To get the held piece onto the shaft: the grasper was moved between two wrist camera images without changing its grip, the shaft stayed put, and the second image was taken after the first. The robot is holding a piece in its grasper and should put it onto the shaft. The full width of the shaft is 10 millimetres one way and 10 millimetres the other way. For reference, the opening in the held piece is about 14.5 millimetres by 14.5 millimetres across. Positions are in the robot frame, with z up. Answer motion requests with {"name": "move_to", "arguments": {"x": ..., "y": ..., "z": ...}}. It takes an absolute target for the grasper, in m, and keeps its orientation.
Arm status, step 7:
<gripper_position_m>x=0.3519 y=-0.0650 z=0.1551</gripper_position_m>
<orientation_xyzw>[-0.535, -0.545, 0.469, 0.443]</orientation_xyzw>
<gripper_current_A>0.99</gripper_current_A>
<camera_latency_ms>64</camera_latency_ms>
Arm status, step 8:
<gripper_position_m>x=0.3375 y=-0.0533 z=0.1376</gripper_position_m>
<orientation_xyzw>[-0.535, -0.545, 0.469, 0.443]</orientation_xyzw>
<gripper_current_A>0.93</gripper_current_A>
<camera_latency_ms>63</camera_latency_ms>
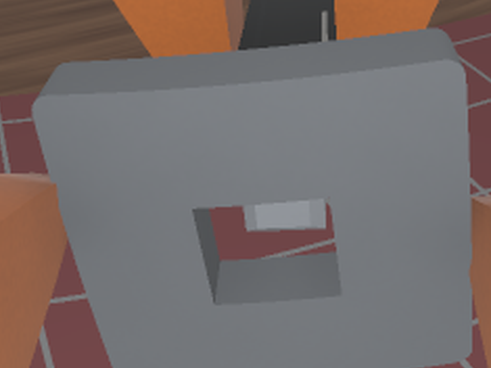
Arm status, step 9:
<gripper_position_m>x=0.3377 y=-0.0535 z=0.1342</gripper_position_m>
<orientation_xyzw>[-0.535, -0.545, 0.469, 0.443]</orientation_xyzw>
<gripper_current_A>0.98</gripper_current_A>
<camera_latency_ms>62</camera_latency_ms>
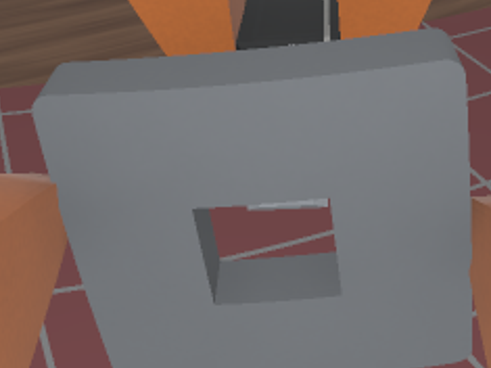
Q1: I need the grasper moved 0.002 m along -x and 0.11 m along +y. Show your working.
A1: Now at x=0.3377 y=-0.0535 z=0.1342
Move by x=-0.0020 y=0.1100 z=0.0000
x: 0.3377 - 0.0020 = 0.3357
y: -0.0535 + 0.1100 = 0.0565
z: 0.1342 + 0.0000 = 0.1342
Final answer: {"name": "move_to", "arguments": {"x": 0.3357, "y": 0.0565, "z": 0.1342}}

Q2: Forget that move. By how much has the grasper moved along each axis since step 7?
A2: x=-0.0142 y=0.0115 z=-0.0209
